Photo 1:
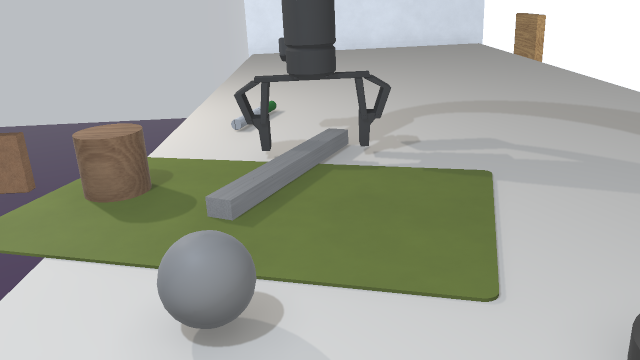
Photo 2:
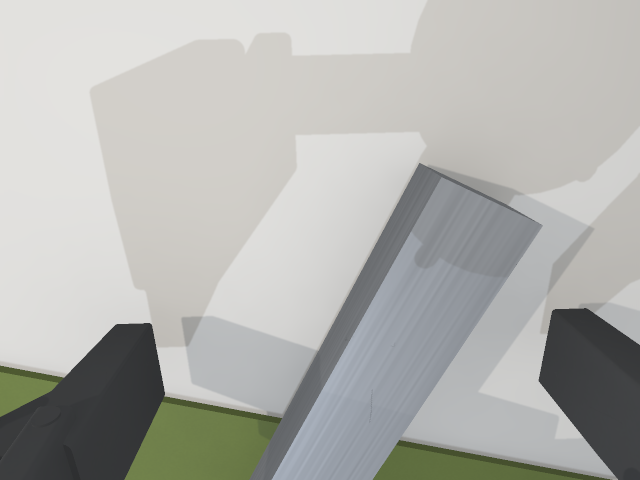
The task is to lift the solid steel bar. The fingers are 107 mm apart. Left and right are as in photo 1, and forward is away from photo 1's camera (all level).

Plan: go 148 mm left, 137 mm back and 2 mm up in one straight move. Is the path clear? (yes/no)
no
